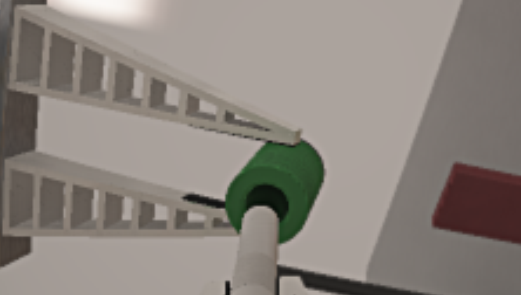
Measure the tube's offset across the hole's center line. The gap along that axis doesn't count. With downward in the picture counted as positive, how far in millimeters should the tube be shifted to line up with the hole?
-2 mm

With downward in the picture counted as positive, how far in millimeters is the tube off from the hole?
+2 mm

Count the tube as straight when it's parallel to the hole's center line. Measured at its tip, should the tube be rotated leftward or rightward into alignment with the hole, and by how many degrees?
Rightward, 10°

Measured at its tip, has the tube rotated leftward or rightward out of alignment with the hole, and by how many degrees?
Leftward, 10°

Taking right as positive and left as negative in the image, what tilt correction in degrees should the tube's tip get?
10°
